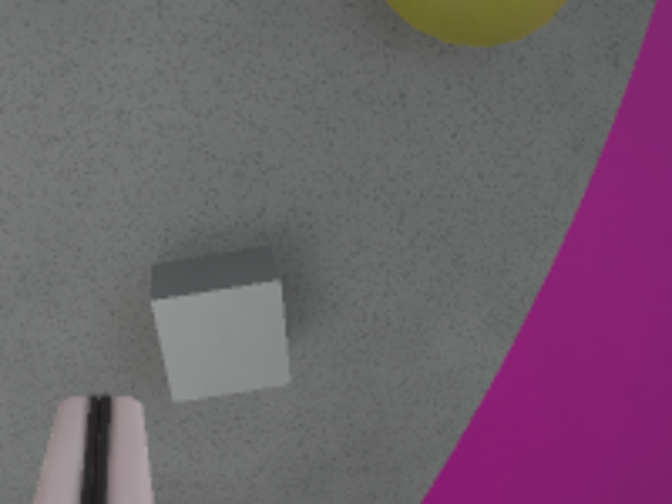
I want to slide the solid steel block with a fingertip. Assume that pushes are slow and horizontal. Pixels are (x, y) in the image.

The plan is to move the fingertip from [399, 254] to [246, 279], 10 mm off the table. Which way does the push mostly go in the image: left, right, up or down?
left

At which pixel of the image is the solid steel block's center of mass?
[221, 325]

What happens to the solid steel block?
It slides, and turns counterclockwise by about 25° (seen from above).
